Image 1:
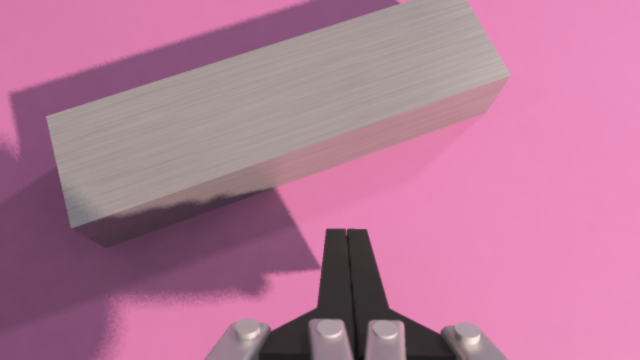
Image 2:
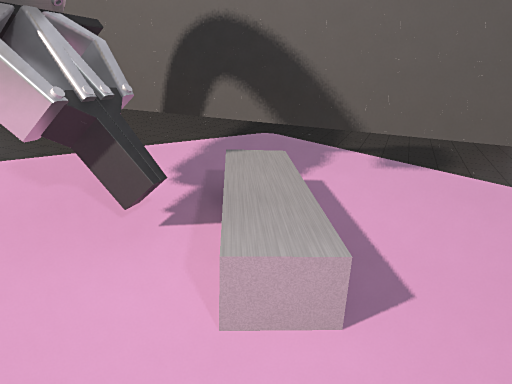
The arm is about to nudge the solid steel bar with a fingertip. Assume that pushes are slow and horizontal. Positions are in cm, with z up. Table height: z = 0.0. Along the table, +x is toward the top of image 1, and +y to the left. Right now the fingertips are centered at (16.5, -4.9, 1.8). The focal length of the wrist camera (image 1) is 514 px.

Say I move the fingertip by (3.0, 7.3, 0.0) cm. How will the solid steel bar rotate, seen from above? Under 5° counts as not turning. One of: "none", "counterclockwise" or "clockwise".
clockwise

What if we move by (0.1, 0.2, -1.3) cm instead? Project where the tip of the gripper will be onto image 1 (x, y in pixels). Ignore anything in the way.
(337, 266)
